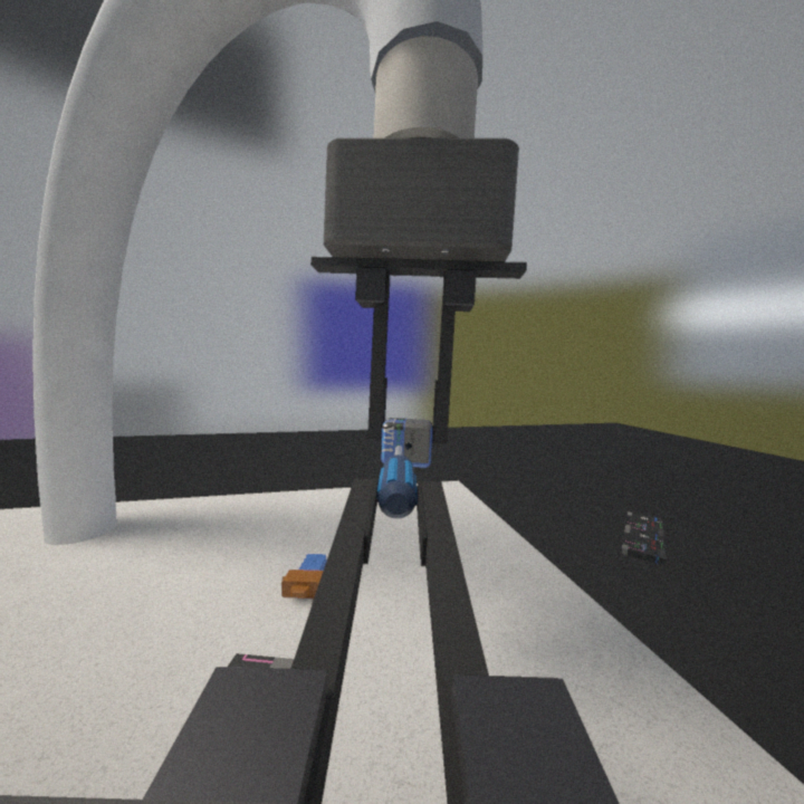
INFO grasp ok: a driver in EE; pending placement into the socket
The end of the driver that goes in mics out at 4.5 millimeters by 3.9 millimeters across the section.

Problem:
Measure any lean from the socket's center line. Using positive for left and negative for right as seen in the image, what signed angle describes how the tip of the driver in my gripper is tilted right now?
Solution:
4.5°
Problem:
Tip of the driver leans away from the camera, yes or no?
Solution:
Yes
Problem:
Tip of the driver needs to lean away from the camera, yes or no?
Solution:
No
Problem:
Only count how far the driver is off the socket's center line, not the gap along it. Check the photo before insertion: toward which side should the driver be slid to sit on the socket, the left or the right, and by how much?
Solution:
The right, 5.0 mm
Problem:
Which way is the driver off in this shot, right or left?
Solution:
It's off to the left.
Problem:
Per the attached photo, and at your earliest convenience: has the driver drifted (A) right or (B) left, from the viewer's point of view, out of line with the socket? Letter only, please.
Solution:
B
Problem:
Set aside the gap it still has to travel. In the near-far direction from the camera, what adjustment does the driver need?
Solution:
Move it farther from the camera.
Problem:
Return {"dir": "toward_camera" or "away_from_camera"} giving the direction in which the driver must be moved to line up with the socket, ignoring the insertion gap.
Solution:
{"dir": "away_from_camera"}
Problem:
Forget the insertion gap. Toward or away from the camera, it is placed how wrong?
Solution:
Too much toward the camera
